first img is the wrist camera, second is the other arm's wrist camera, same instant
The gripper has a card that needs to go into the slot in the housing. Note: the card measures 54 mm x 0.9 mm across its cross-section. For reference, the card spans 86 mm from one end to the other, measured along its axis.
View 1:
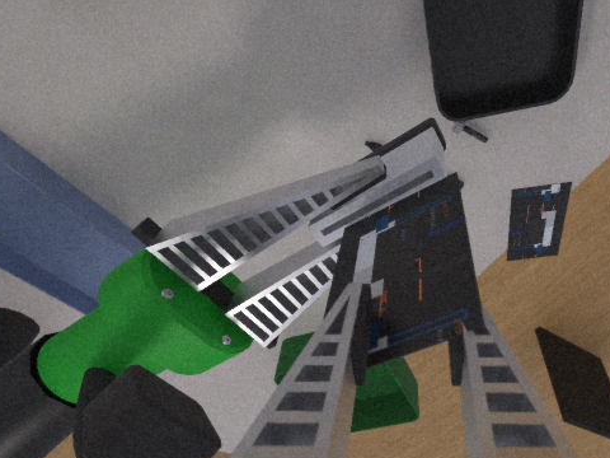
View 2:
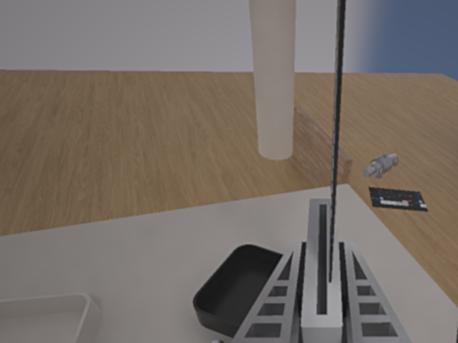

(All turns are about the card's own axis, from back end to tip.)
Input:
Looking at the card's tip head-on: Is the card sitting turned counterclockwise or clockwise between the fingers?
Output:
clockwise

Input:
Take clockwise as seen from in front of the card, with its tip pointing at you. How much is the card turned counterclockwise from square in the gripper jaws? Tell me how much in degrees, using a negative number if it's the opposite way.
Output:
-28
